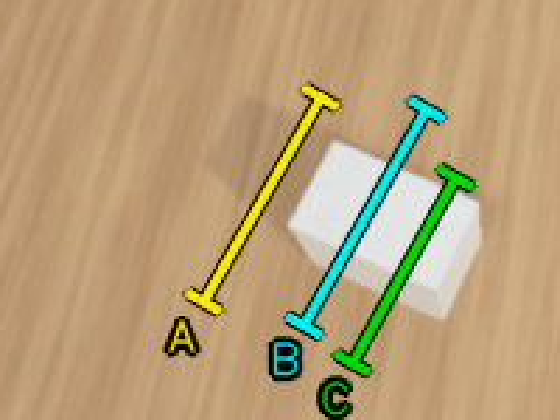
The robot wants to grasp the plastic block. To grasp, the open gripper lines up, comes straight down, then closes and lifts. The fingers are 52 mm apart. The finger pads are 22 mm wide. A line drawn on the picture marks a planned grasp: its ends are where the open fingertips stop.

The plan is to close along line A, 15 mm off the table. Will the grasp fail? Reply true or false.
true
